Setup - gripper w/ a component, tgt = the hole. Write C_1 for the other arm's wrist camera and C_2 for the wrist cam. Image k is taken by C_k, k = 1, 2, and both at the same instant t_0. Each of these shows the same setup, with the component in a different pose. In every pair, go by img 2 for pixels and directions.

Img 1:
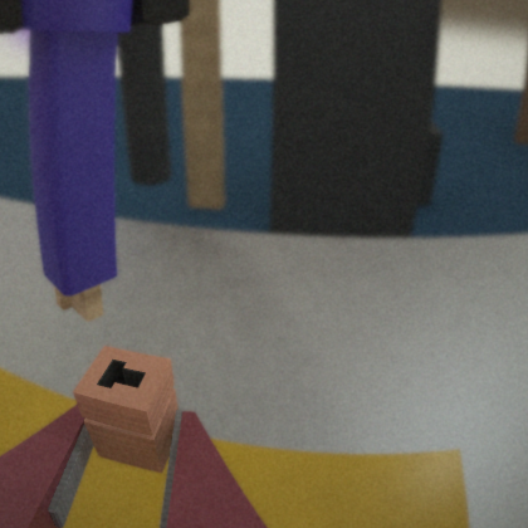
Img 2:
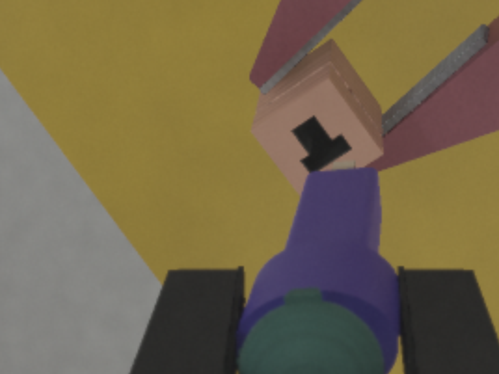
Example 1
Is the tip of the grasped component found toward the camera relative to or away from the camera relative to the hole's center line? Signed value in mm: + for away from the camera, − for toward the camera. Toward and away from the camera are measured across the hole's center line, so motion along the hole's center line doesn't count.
-1.5
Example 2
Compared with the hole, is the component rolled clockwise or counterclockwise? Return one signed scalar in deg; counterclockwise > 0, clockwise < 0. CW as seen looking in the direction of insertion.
-29
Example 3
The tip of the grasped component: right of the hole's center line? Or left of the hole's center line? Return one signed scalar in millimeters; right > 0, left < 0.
4.5
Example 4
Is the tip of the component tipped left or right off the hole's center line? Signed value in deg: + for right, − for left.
3
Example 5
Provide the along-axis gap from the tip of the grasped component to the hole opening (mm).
19.1

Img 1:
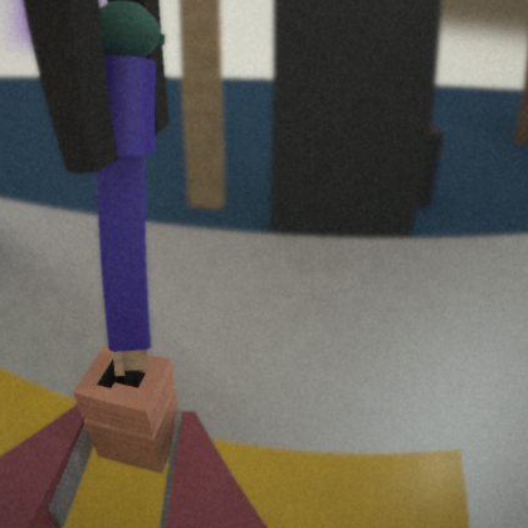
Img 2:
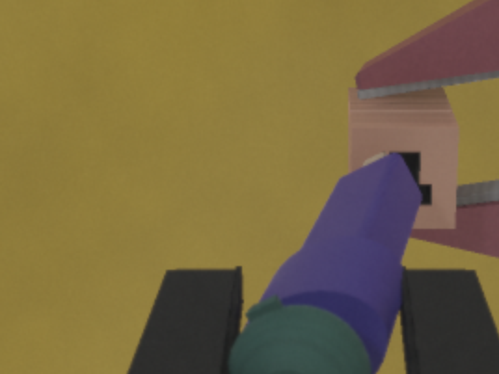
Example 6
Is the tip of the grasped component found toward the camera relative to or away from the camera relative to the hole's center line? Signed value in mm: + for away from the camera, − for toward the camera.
-1.1
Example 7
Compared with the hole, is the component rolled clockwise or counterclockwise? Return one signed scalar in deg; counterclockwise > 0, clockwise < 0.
29
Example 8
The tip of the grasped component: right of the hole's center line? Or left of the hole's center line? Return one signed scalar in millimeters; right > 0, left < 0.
-2.2
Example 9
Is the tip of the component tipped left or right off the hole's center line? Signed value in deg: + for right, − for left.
10
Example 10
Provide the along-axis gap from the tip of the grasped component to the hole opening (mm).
0.6

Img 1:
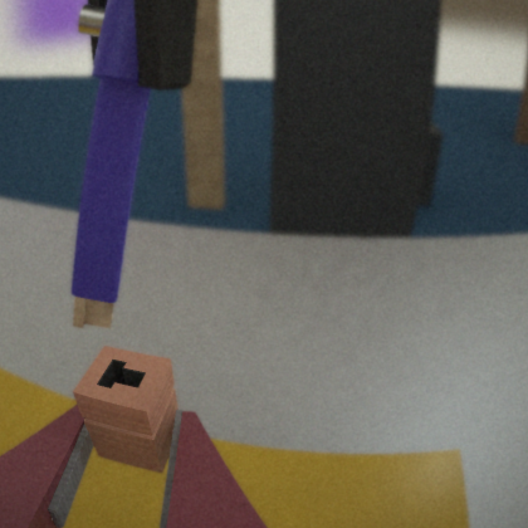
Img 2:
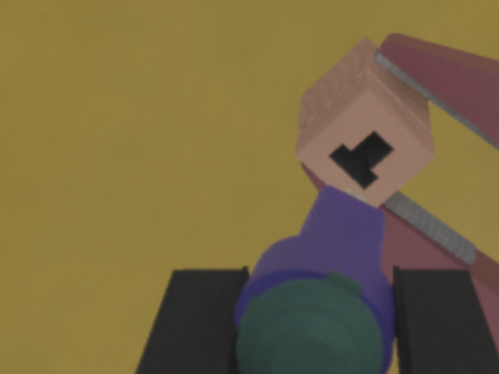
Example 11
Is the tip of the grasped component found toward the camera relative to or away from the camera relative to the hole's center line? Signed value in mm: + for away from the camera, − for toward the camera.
2.4
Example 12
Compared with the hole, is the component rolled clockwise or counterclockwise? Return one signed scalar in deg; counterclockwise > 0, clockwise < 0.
20
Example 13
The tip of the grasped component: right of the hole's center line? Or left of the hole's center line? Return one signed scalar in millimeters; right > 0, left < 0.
-2.6
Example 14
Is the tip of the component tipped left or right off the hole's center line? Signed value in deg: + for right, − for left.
3
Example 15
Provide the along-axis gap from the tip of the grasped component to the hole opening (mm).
12.6
